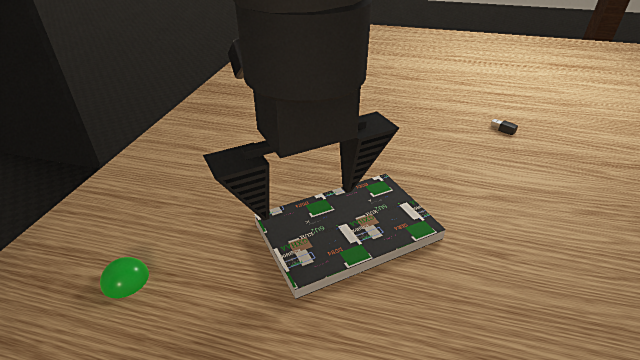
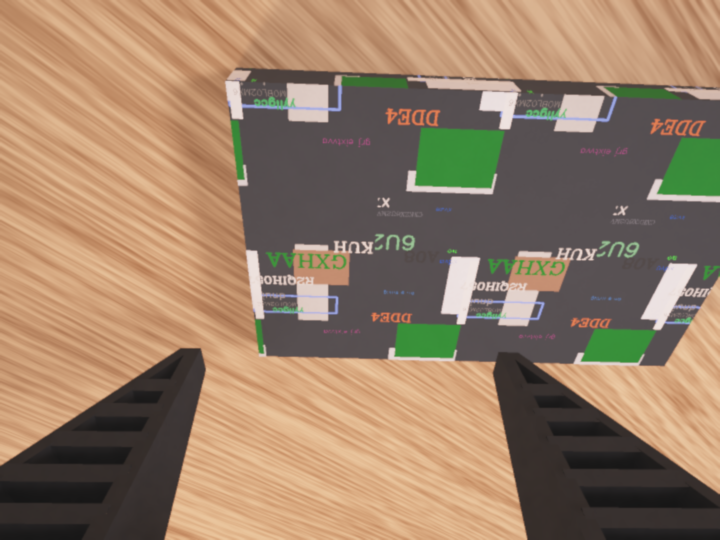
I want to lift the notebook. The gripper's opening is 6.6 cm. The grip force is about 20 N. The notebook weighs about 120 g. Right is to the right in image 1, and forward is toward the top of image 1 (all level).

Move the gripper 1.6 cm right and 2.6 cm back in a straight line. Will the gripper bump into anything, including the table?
No
